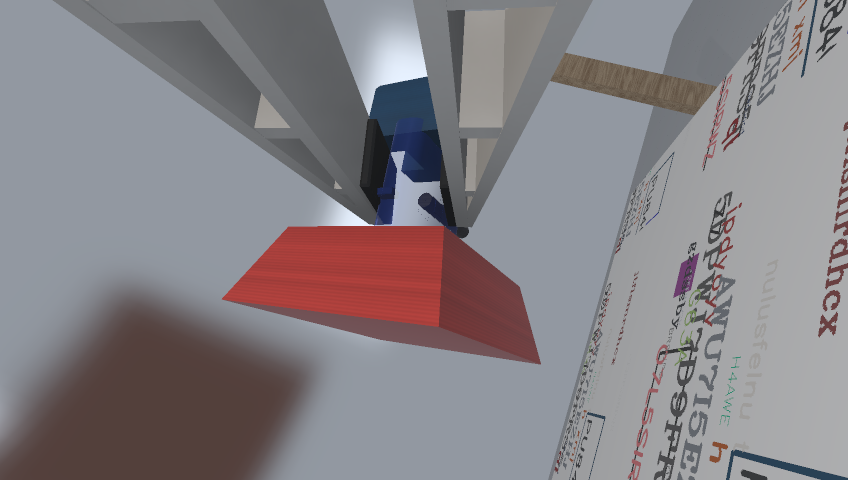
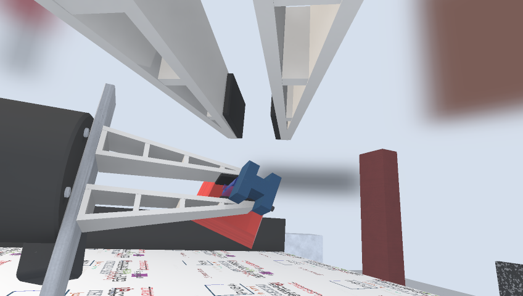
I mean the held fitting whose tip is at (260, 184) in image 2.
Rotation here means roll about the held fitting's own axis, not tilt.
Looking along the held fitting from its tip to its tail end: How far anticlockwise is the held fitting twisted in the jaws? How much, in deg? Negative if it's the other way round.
-22

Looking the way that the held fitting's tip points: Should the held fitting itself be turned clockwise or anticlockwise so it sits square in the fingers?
clockwise
